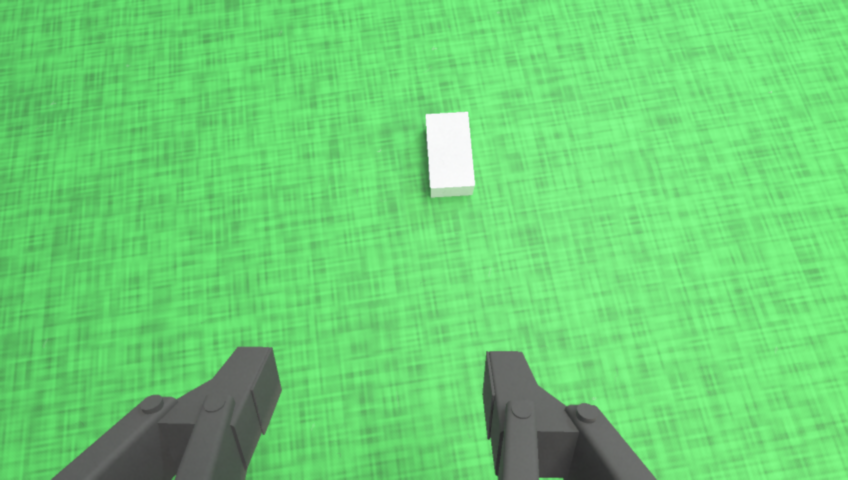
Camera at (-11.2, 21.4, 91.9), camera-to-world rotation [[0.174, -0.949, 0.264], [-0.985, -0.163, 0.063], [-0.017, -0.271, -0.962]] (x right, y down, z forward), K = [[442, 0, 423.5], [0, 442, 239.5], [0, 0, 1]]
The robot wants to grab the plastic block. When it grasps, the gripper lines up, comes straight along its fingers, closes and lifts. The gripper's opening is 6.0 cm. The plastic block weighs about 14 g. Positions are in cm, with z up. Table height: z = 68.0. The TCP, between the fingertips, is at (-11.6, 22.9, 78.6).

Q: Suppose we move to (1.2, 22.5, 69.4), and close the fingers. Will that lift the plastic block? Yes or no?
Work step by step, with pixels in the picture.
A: Open fingertips: (397, 136) and (503, 137)
Their height above the table: 1.4 cm
Way in: clear.
The fingers overlap it by 0.9 cm from their tips.
Width at the pads: 2.4 cm
Once gripped, the pads press on it about 5° from head-on.
Weight: about 14 g
Center of mass: (449, 154)
The pads can hold that.
Answer: Yes

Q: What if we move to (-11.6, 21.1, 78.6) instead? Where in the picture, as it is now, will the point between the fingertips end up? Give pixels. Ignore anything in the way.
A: (438, 382)

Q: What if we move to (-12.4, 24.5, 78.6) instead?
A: (318, 388)

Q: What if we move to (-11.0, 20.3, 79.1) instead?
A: (473, 367)

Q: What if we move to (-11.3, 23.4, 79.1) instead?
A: (360, 357)
